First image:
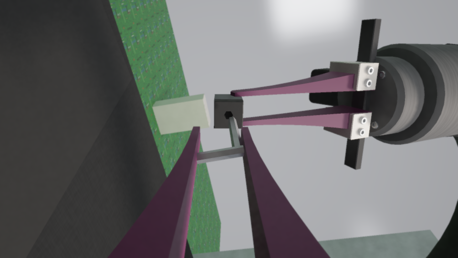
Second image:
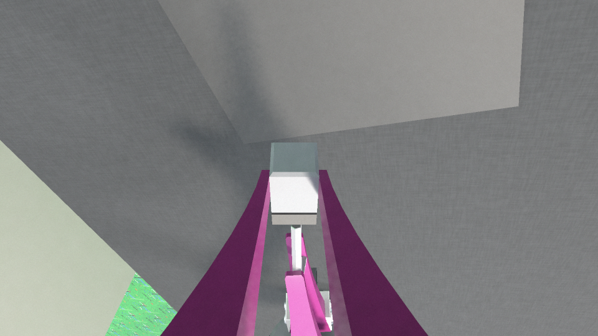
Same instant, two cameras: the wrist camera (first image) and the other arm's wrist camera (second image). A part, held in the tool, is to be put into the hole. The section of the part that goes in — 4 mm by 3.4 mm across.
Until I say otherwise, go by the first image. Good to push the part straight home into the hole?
No. Twist the part 10 degrees clockwise, as seen from its rear end. Shift the part 1.5 mm left and 0.7 mm up in the image. Then guide it straight in.
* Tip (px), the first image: [231, 120]
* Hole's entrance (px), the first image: [228, 115]
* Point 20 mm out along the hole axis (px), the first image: [229, 125]
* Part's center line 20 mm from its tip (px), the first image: [234, 132]
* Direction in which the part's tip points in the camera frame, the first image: [-0.03, -0.28, 0.96]
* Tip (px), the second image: [296, 225]
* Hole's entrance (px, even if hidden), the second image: [294, 207]
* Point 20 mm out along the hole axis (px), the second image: [294, 241]
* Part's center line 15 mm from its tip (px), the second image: [296, 249]
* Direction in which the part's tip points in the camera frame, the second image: [-0.02, -0.73, -0.68]
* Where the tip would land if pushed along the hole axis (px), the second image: [296, 211]
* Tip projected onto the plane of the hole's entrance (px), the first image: [231, 116]
